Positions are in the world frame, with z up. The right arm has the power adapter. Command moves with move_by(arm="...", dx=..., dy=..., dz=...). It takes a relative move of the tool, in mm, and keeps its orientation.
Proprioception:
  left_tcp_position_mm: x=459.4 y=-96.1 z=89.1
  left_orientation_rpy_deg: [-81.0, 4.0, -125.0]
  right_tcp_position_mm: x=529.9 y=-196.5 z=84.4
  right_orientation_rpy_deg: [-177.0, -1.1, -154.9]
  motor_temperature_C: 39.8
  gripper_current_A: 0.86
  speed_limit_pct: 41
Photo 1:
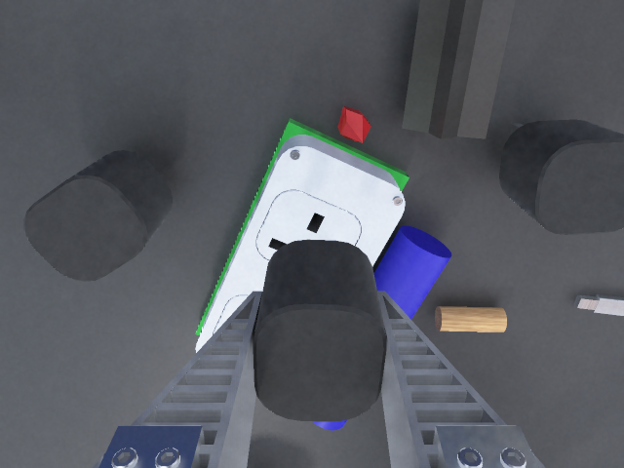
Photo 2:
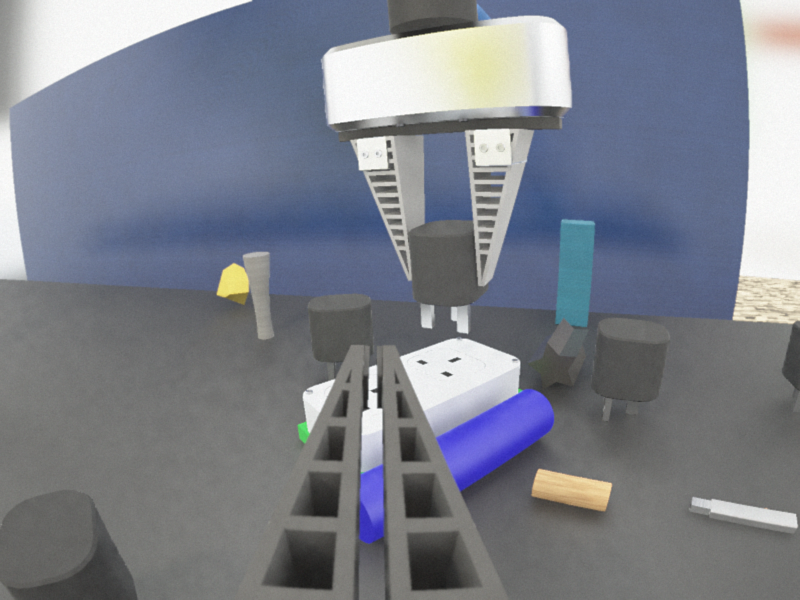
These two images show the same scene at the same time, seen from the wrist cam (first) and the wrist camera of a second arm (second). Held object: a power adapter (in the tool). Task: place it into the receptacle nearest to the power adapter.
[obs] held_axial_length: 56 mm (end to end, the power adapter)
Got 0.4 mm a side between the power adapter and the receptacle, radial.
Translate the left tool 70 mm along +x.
move_by(arm="left", dx=70.0, dy=0.0, dz=0.0)
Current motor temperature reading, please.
39.8 C
